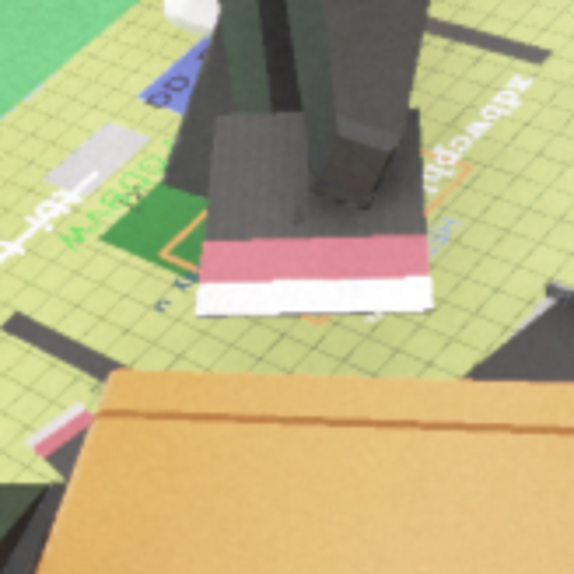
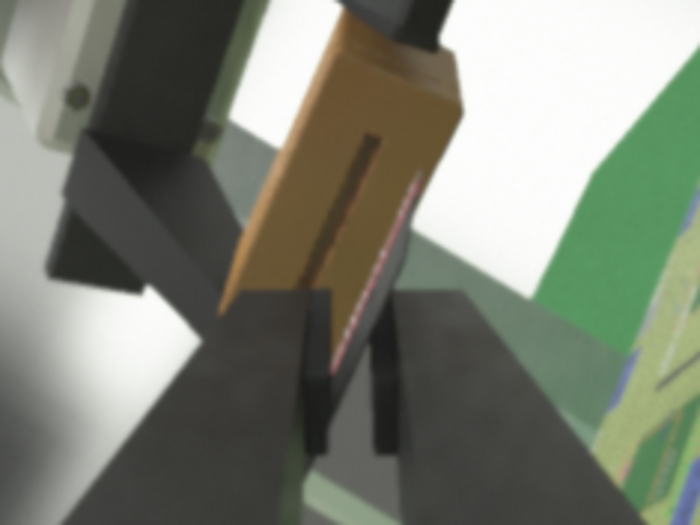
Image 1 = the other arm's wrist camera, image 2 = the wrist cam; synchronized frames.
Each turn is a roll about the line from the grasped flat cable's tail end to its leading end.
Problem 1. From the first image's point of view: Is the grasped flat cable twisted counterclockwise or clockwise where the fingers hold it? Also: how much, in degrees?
23 deg counterclockwise
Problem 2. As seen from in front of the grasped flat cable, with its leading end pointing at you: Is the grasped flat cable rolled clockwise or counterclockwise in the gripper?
Counterclockwise
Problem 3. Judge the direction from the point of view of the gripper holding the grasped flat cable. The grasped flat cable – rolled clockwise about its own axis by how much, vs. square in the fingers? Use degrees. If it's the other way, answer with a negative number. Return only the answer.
23
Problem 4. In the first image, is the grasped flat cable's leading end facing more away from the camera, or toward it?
Toward
